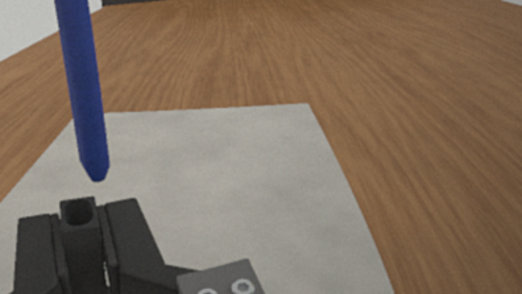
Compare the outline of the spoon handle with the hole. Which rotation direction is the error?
Counterclockwise

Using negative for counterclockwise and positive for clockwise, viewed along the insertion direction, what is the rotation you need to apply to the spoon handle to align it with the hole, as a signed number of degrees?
+14°

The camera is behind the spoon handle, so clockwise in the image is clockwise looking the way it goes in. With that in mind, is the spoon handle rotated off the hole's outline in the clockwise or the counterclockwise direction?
It's rotated off in the counterclockwise direction.

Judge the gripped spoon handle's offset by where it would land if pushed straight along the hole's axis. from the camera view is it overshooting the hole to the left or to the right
to the right

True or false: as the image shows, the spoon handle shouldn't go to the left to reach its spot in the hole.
False
